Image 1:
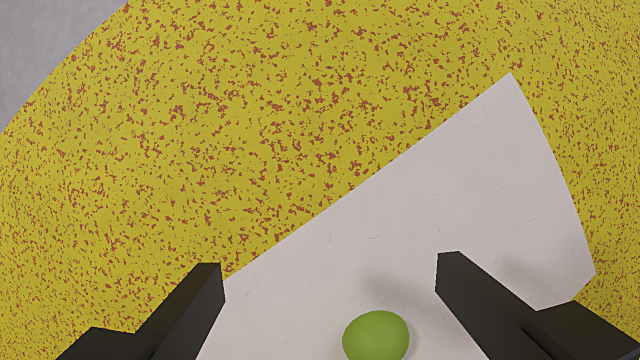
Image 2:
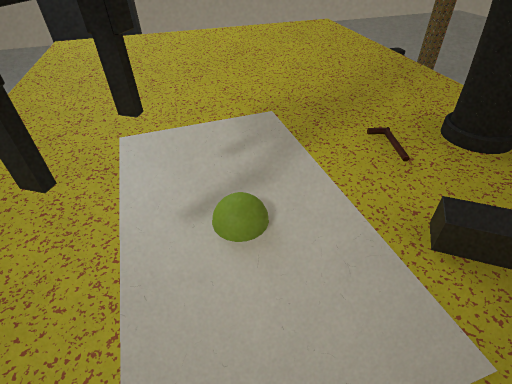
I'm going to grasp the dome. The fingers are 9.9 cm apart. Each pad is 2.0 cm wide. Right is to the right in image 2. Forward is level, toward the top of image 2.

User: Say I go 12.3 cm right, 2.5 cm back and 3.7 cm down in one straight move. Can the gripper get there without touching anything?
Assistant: Yes
